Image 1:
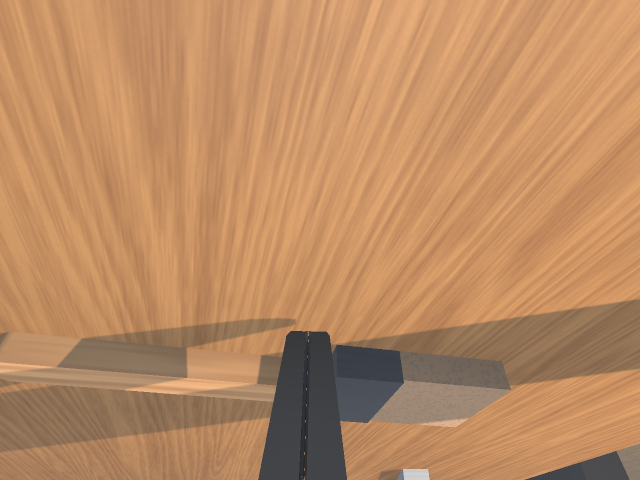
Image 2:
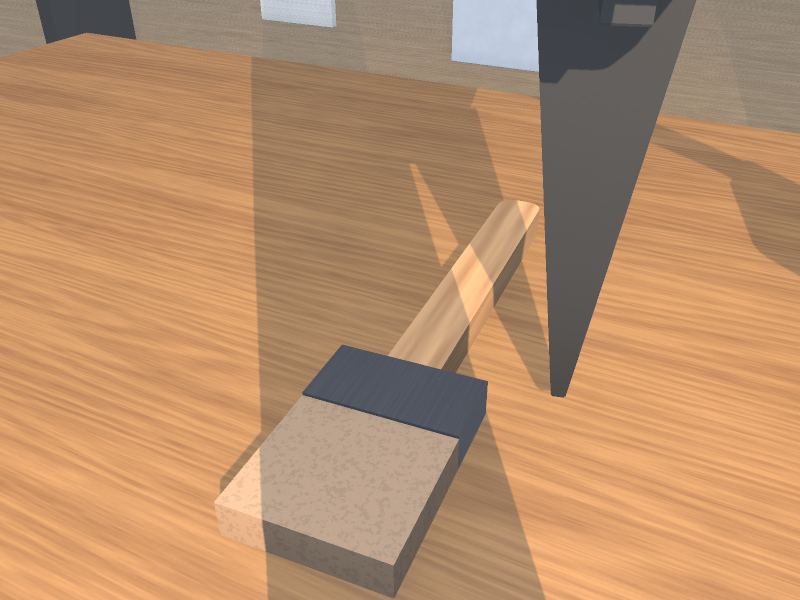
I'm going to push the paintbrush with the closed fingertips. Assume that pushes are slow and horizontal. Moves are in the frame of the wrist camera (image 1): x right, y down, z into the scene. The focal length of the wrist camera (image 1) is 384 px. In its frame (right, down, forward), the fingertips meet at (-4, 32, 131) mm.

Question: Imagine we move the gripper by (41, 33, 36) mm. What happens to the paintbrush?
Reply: It slides, and turns clockwise by about 10° (seen from above).

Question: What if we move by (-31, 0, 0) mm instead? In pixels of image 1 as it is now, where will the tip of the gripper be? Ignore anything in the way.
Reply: (217, 333)
